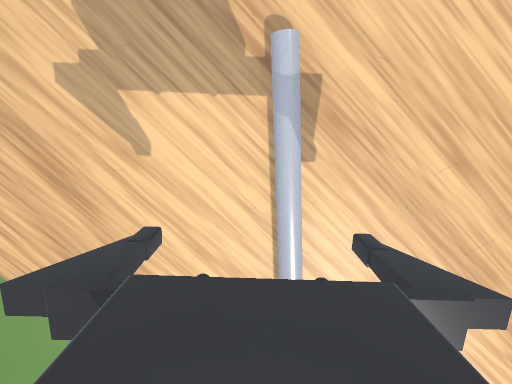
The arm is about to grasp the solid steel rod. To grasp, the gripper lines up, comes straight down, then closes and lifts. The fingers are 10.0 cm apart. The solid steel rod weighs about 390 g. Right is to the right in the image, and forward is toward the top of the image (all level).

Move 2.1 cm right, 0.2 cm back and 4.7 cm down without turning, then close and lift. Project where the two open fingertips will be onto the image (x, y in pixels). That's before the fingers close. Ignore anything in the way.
(215, 213) and (357, 218)

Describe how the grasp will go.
It's held firmly, and lifts cleanly.

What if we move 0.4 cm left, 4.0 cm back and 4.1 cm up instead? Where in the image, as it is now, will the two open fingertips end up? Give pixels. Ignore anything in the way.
(125, 367) and (372, 374)

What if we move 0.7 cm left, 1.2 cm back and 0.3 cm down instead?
(152, 253) and (334, 259)

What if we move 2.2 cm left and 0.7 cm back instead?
(120, 247) and (309, 253)

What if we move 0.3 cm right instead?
(167, 235) and (357, 241)
